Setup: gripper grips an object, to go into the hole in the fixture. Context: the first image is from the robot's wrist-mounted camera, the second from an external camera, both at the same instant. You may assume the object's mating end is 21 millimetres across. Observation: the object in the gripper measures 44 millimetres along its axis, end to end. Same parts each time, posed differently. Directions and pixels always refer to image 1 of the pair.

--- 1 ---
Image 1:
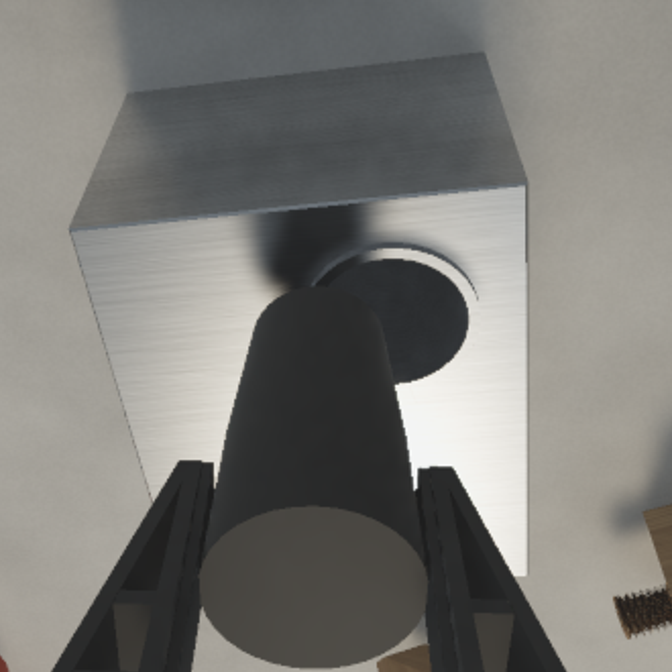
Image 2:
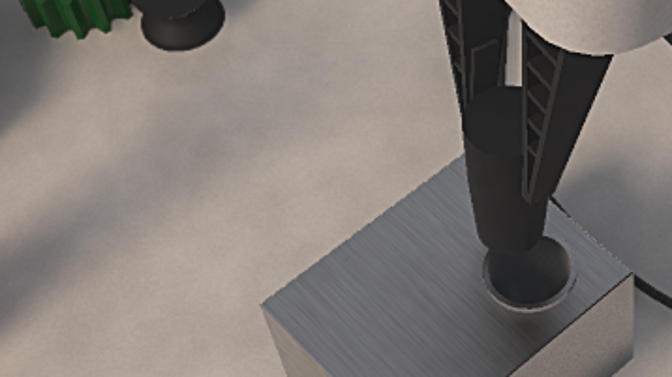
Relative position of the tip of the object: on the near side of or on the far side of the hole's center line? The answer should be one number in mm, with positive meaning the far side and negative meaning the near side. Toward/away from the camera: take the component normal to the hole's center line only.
-2

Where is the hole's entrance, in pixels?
(390, 324)

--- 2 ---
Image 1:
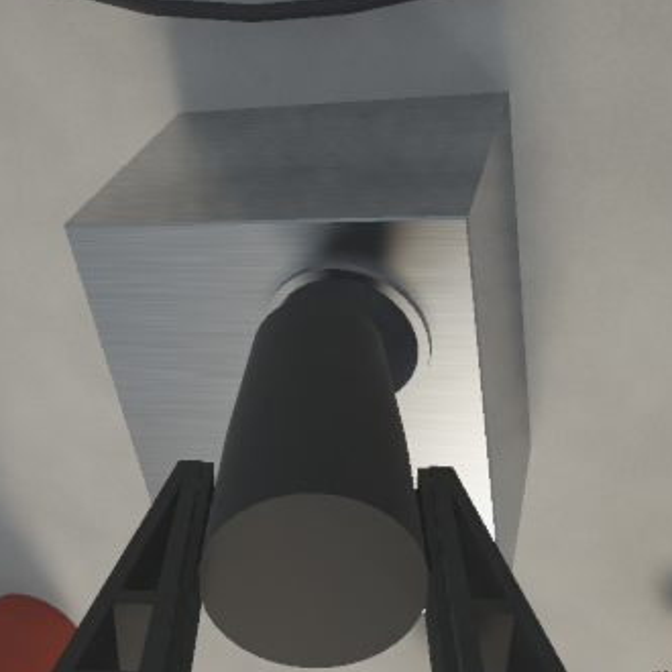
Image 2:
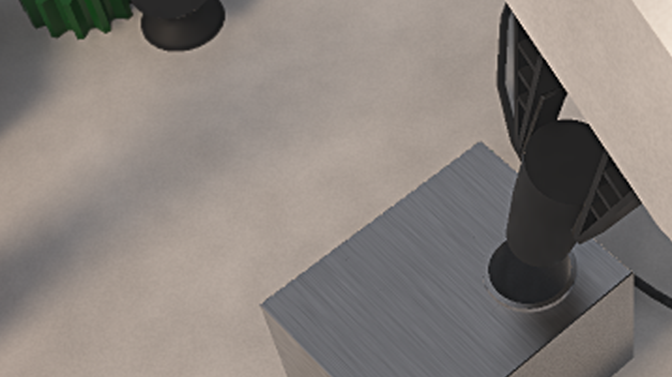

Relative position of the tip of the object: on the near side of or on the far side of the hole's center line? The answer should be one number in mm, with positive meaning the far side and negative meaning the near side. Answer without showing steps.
-4

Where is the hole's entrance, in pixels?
(344, 343)

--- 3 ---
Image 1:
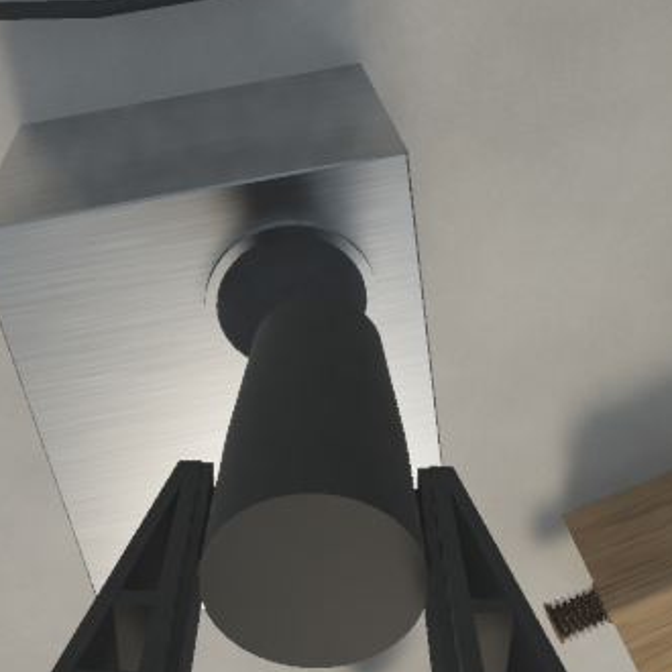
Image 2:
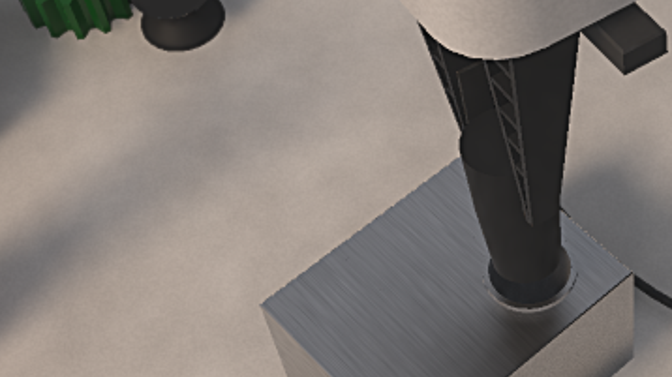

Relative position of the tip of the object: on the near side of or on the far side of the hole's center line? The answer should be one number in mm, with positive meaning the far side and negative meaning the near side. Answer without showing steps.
2

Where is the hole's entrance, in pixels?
(292, 304)

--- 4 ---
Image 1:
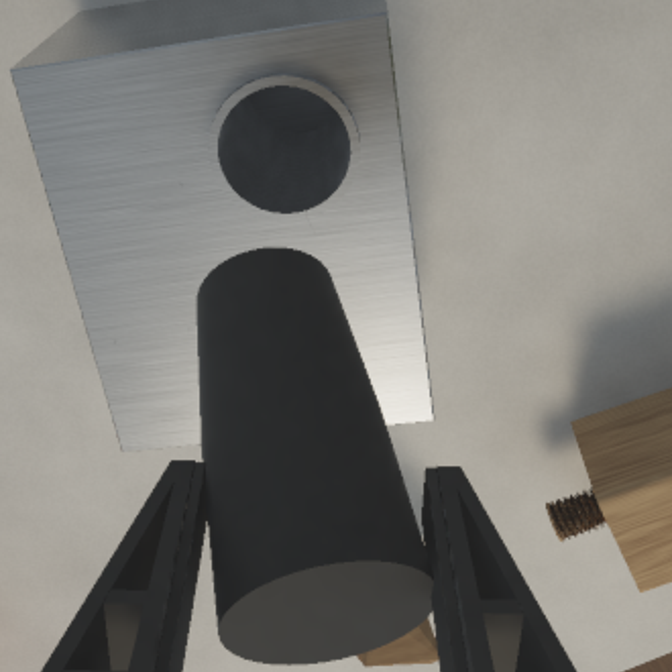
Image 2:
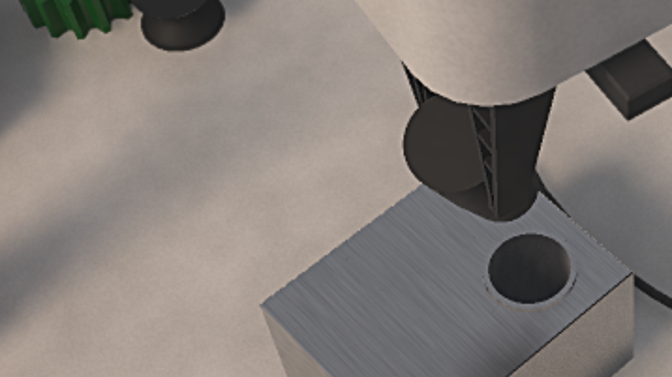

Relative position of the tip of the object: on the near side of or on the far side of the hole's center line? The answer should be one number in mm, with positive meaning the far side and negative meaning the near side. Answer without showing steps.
5

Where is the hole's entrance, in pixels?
(283, 151)

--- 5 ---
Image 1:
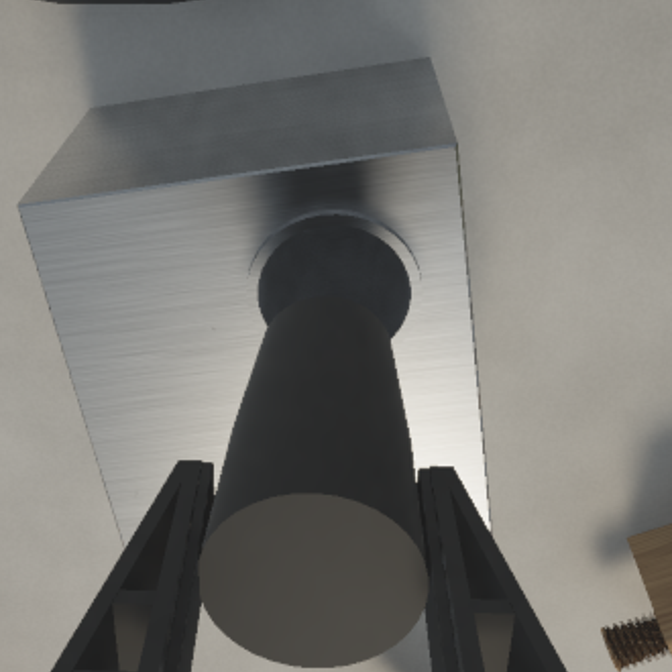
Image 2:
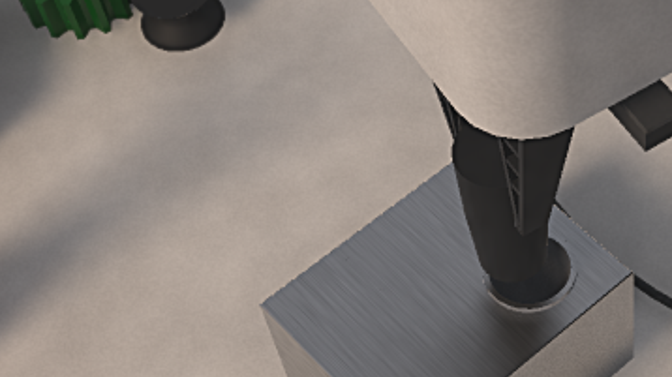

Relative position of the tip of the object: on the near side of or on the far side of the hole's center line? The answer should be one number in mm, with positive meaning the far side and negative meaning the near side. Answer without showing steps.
4

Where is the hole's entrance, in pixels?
(334, 295)

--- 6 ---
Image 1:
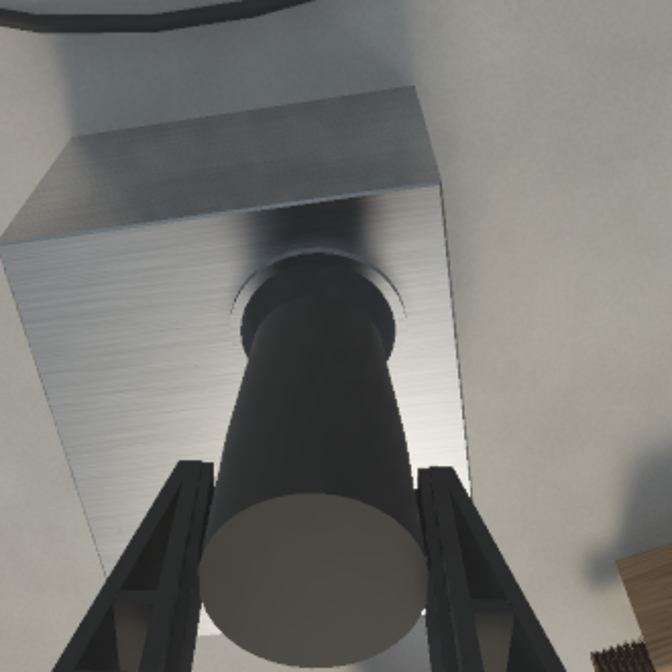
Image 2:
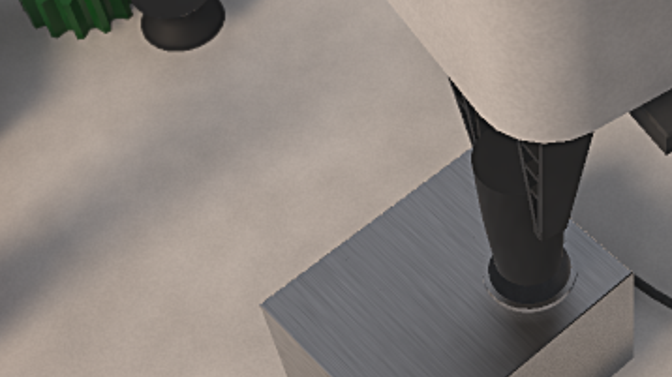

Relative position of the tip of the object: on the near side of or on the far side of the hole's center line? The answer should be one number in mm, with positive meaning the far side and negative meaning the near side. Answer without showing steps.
0

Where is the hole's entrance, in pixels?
(317, 333)
